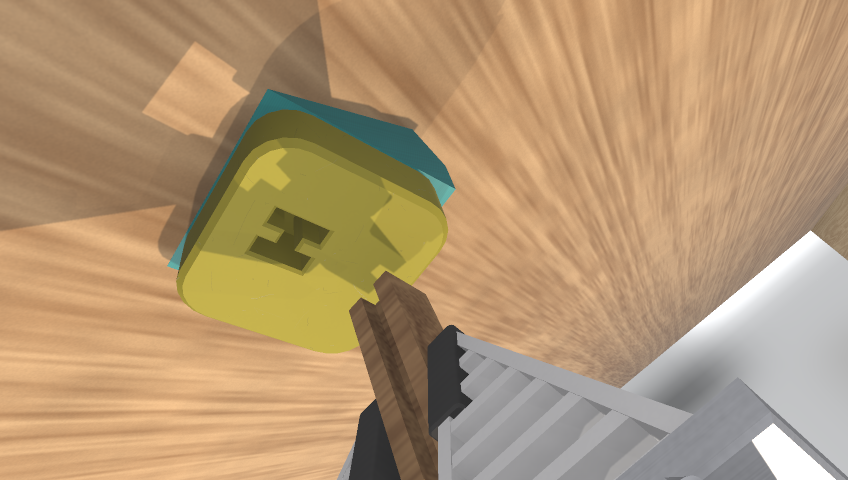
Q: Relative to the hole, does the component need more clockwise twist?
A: No.
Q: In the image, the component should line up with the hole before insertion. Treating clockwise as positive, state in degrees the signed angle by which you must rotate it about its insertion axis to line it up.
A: -9°
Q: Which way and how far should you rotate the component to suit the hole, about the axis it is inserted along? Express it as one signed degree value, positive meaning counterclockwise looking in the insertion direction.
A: +9°
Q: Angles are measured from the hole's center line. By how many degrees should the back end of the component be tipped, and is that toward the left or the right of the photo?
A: 6°, toward the left.
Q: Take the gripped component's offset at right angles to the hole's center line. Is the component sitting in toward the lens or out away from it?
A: out
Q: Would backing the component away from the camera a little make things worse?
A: Yes
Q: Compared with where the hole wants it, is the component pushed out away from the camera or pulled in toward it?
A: Pushed out
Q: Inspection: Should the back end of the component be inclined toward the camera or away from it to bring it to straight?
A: The back end should be inclined 3° away from the camera.
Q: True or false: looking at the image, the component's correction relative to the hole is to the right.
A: False
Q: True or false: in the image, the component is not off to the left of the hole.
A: True
